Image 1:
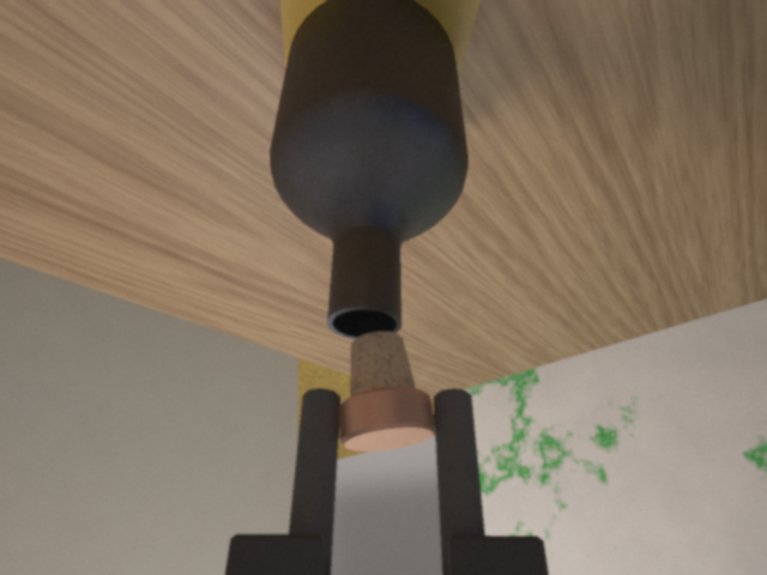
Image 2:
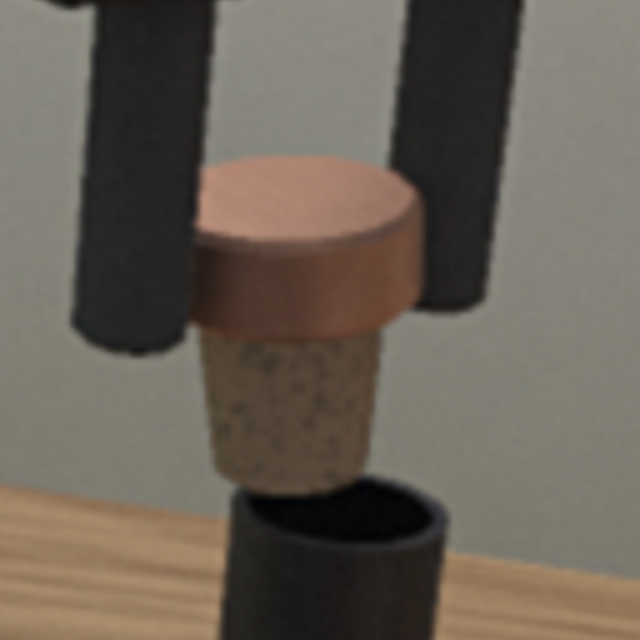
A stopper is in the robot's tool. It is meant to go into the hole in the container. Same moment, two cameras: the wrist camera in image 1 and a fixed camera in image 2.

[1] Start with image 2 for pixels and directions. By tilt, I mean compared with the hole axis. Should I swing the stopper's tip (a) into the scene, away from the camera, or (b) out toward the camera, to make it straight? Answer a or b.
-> b
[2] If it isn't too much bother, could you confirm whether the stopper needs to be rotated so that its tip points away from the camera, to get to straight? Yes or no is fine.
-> No
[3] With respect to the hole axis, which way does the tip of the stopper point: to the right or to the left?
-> right
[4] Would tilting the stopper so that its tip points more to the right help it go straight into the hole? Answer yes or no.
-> no
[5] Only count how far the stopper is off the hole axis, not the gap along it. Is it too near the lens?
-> No
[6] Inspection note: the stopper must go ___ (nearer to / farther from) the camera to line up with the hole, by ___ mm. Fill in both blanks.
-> Nearer to, 1 mm
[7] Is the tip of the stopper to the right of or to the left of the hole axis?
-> left
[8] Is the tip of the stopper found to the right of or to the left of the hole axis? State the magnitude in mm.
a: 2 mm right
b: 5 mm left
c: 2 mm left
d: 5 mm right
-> b
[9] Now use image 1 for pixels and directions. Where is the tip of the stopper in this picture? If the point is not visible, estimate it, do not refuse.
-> [377, 343]
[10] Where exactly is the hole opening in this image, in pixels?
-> [364, 324]
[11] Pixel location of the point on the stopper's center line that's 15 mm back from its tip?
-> [383, 392]
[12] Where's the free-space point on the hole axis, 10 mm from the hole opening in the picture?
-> [363, 356]
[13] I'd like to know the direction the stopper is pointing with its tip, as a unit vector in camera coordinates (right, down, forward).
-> [-0.12, -0.85, 0.52]
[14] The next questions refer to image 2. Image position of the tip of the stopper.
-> [290, 460]
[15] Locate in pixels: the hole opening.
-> [340, 508]
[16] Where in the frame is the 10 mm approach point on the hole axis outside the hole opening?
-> [350, 414]
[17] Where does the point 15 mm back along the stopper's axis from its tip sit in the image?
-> [290, 322]
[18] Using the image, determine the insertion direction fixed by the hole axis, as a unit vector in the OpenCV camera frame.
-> [-0.05, 0.92, 0.39]
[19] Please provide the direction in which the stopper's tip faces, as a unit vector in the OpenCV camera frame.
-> [0.05, 0.89, 0.45]
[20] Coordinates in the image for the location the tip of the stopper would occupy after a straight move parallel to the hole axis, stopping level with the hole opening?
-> [286, 498]
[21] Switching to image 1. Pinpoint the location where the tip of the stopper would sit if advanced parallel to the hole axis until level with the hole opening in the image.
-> [377, 331]
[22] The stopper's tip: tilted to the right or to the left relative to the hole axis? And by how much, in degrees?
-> left, 7 deg
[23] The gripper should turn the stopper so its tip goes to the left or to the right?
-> So the tip goes to the right.
